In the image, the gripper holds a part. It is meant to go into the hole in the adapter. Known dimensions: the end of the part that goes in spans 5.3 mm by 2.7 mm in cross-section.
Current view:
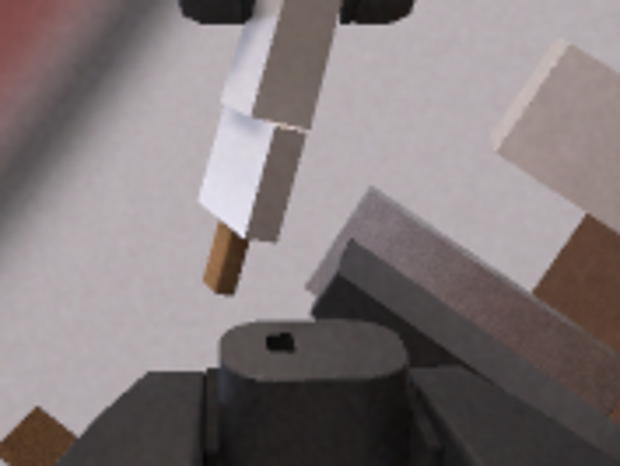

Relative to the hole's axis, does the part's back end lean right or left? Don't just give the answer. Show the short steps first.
Tip at (217, 287)
30 mm back along its center line: (279, 59)
If it were straight, that would be at (216, 51)
The difference has a component of 63.9 px right
At about 7.89 px/mm, that's 63.9 / 7.89 = 8.1 mm
Its back end leans asin(8.1 / 30) = 16° that way, so its tip points left
=> Right
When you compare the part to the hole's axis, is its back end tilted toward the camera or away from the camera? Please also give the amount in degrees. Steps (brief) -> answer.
If it were straight, the part would be seen about 71° from end-on
It's seen about 73° from end-on
Its back end leans 73 - 71 = 2° away from the camera, so its tip points toward the camera
=> 2° away
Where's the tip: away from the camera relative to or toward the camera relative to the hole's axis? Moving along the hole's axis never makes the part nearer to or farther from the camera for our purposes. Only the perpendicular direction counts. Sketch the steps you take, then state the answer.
Tip at (217, 287), hole at (280, 342)
Gap along the axis ≈ 4.3 mm
Pushed straight in, it lands at (217, 321)
Its miss has a component of 21.2 px away from the camera
Scale that way ≈ 3.12 px/mm
Offset = 21.2 / 3.12 = 6.8 mm
=> Away
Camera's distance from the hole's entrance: 11.7 cm
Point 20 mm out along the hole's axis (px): (279, 176)
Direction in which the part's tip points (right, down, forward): [-0.27, 0.96, -0.01]
